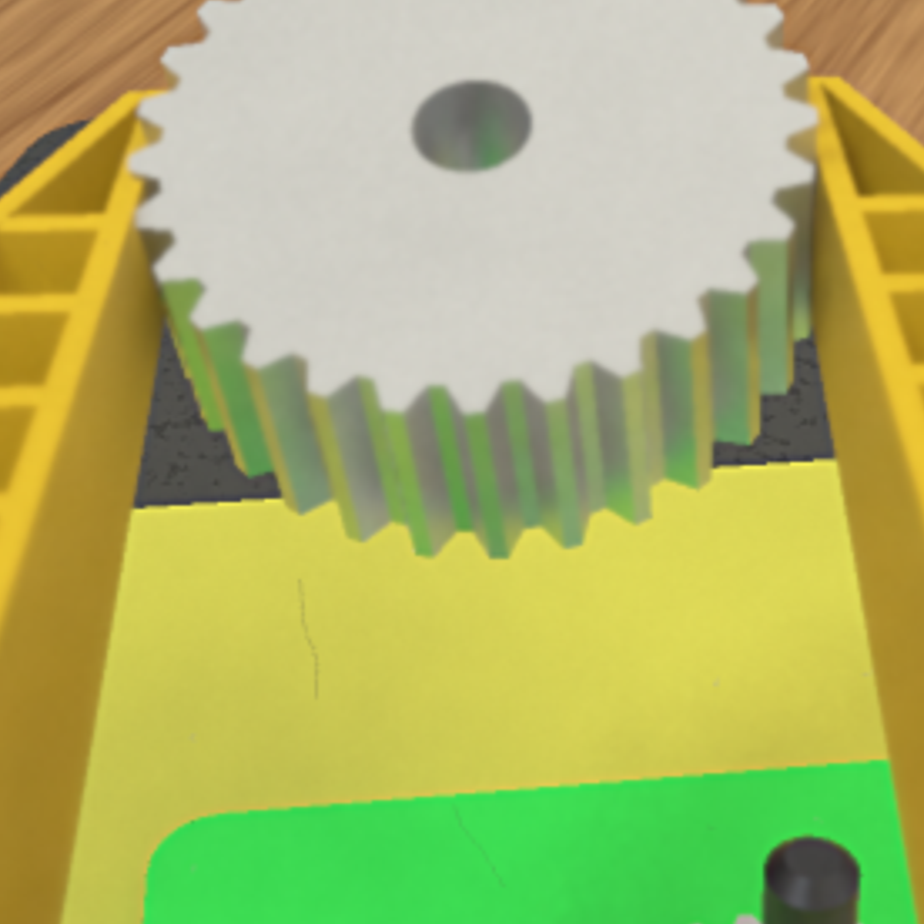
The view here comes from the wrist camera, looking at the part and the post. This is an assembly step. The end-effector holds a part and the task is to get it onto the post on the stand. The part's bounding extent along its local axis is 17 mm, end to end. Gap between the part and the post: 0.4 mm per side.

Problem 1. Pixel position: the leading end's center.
[495, 280]
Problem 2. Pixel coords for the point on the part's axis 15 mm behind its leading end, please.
[474, 142]
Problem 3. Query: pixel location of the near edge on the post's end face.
[814, 879]
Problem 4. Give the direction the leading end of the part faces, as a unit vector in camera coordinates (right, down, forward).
[0.07, 0.65, 0.75]
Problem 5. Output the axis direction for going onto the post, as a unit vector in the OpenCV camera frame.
[0.01, 0.87, 0.49]
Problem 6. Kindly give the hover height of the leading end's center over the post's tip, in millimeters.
42.3 mm
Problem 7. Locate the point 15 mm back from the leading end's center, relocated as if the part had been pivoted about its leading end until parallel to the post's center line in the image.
[489, 93]
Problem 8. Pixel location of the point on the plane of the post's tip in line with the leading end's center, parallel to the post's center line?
[508, 731]
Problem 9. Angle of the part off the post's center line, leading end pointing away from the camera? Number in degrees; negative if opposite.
20
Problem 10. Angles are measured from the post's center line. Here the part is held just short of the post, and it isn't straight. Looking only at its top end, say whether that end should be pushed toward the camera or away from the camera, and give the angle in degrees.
Away from the camera, 20°
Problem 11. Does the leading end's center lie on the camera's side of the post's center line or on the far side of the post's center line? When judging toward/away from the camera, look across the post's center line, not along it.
far side
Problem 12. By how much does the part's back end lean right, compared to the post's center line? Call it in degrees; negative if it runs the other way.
-3
